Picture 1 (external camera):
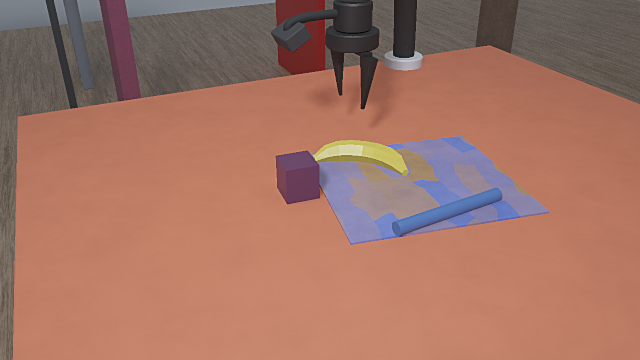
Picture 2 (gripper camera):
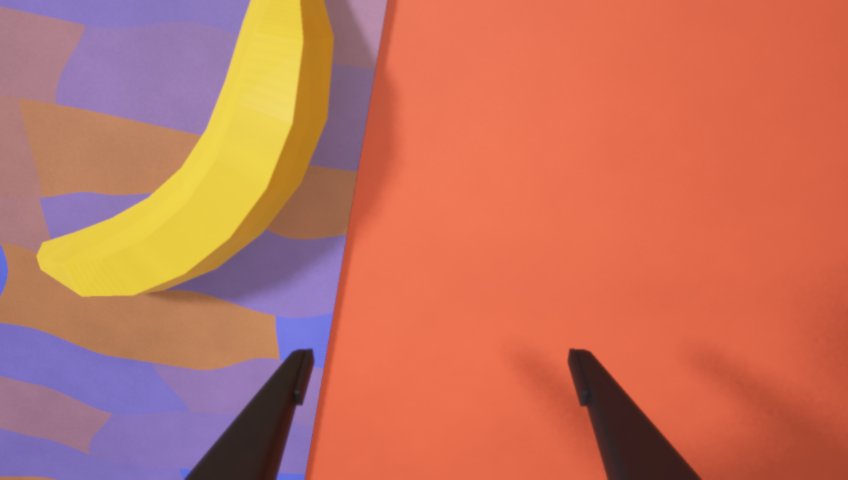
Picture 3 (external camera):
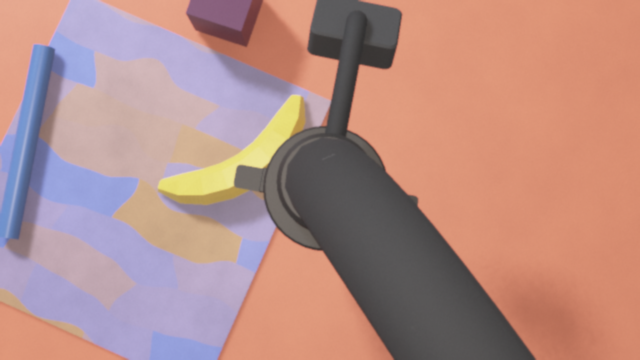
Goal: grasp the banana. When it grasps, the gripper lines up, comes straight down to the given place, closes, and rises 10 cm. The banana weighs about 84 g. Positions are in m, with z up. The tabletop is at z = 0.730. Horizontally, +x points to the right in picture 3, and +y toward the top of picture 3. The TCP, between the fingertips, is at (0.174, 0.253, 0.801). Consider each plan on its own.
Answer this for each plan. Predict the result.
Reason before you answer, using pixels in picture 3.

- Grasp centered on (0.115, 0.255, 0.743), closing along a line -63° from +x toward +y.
Open fingertips: (242, 170) and (276, 237)
Their height above the table: 0.013 m
Way in: a finger hits the banana at (242, 167).
Answer: A finger hits the banana on the way in.

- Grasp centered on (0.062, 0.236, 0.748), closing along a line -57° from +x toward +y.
Open fingertips: (177, 192) and (218, 256)
Their height above the table: 0.018 m
Way in: a finger hits the banana at (178, 190).
Answer: A finger hits the banana on the way in.
